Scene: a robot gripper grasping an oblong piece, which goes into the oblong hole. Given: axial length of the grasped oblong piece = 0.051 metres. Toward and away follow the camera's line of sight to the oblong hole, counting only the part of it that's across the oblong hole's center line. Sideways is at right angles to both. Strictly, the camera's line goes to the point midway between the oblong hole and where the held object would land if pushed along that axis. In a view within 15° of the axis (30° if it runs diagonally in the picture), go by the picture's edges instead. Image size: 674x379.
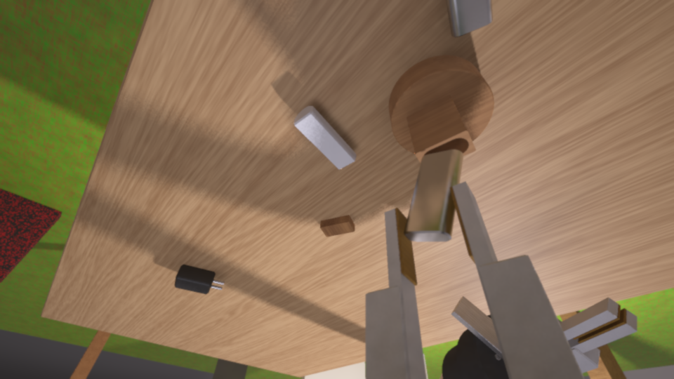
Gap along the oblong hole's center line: 7.0 mm
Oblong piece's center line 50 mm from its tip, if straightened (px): (466, 229)
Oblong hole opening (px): (445, 152)
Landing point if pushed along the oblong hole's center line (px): (439, 149)
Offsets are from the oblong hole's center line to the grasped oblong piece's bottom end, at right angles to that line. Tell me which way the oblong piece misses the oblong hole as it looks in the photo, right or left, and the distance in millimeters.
Left, 2.4 millimeters
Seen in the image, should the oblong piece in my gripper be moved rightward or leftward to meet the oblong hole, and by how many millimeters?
Rightward, 2.4 mm
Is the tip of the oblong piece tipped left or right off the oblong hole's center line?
Right
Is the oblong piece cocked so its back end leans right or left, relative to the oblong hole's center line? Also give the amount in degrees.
Left, 21 deg
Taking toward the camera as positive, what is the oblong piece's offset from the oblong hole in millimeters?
3.7 mm
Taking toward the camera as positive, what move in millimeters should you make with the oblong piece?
-3.7 mm
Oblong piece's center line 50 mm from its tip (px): (426, 235)
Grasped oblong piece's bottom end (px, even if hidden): (442, 157)
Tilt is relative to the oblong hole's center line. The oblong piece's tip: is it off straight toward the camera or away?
Toward, by 3°.
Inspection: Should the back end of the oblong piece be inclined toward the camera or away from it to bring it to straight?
The back end should be inclined 3° toward the camera.
